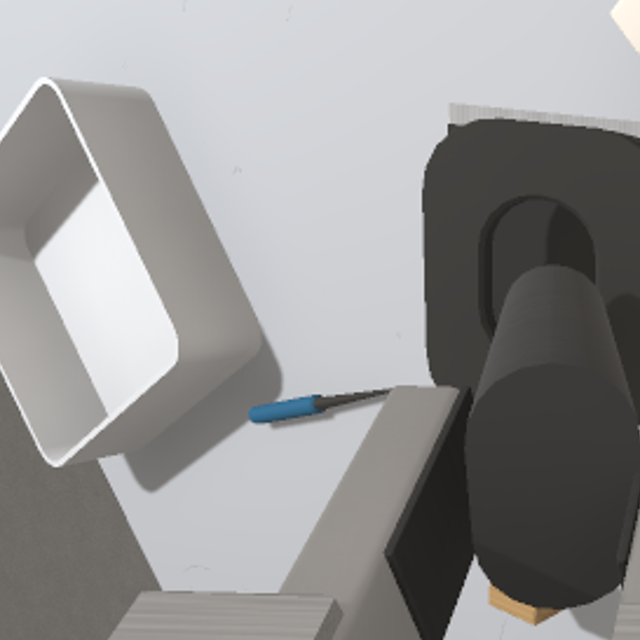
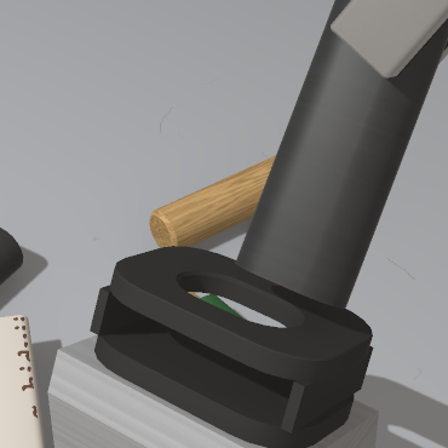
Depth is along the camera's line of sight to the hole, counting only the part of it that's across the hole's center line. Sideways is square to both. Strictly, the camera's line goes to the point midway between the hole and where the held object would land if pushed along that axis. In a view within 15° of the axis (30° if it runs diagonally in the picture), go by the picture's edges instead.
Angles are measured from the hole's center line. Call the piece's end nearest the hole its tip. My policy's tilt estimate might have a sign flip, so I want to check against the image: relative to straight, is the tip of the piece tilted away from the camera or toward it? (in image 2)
The tip is tilted toward the camera.
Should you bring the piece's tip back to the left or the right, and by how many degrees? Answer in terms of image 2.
The right, 5°
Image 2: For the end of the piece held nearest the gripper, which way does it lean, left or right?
right
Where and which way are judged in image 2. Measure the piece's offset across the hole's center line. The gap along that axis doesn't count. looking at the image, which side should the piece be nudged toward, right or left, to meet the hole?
left
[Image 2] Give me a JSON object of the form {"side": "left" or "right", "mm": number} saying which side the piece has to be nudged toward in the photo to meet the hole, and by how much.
{"side": "left", "mm": 12}
